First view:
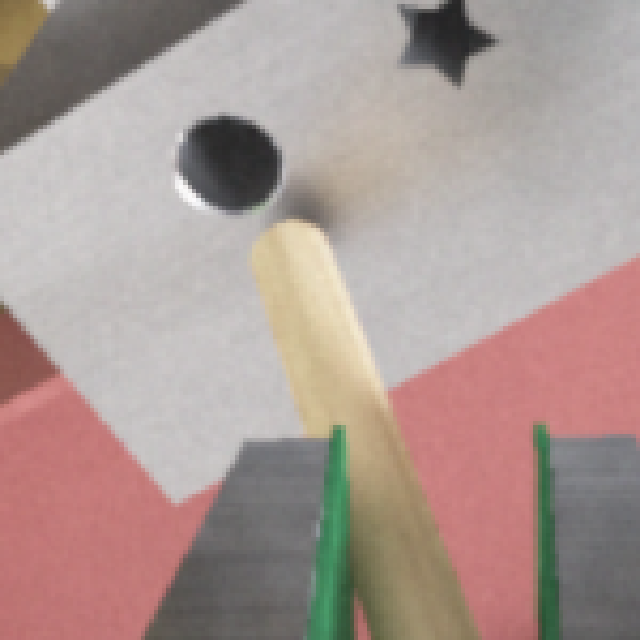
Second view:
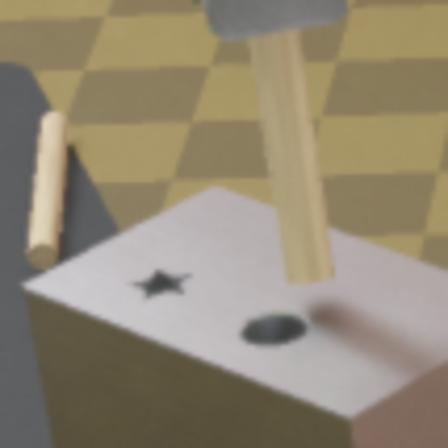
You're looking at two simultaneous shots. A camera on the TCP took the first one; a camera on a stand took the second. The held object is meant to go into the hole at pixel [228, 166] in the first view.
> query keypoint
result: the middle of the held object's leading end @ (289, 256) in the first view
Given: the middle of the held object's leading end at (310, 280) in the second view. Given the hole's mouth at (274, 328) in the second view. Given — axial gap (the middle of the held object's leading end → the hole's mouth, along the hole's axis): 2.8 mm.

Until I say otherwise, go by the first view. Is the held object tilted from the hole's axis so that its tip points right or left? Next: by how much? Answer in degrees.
left, 19.9 degrees

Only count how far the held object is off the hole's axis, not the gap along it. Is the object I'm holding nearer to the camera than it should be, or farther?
It's farther than it should be.

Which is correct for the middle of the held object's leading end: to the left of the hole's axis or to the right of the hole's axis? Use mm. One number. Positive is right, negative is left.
6.1

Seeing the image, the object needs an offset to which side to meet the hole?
The left
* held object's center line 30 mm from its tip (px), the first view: (388, 534)
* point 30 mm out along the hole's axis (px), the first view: (124, 419)
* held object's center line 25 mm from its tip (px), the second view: (277, 56)
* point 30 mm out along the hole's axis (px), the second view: (237, 82)
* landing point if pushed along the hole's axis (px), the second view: (313, 302)
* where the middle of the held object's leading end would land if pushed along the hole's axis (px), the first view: (296, 235)

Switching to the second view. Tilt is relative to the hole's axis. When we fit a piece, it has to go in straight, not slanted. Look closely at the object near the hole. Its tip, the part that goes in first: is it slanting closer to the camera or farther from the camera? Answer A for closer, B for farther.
A

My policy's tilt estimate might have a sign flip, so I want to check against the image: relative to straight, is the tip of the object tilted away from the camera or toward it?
The tip is tilted toward the camera.

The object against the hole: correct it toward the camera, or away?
toward the camera

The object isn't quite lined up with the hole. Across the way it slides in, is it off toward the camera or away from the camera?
away
